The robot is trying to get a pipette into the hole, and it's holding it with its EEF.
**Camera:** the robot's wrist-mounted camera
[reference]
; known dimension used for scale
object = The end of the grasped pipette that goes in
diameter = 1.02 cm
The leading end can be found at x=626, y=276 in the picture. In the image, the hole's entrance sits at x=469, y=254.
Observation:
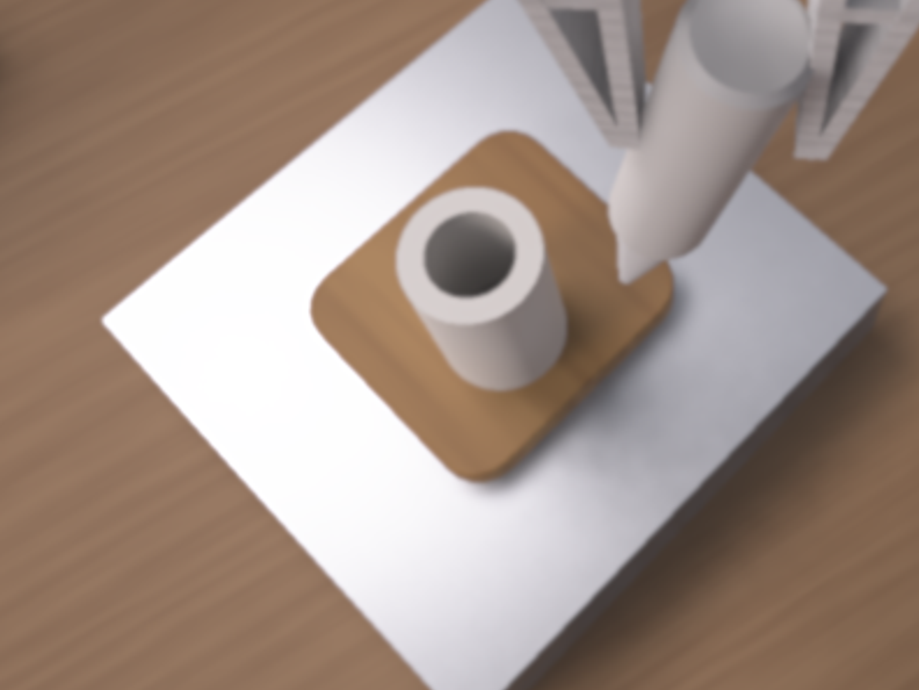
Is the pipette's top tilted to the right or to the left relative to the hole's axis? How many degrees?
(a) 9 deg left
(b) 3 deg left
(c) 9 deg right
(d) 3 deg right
c
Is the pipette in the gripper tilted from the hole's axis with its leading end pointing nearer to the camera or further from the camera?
further
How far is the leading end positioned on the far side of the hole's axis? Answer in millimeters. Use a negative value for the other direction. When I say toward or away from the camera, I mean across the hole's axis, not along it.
-11
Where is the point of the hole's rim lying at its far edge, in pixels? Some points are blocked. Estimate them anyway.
x=458, y=213
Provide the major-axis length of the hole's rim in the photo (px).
95
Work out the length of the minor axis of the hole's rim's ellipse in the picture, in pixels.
85
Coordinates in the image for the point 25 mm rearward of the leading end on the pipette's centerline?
x=654, y=222
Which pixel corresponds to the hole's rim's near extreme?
x=482, y=296
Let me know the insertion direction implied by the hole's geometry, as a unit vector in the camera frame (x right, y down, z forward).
[0.00, 0.41, 0.91]
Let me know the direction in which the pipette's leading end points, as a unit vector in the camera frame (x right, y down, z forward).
[-0.19, 0.32, 0.93]
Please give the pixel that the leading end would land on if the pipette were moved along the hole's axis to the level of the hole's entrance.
x=627, y=281
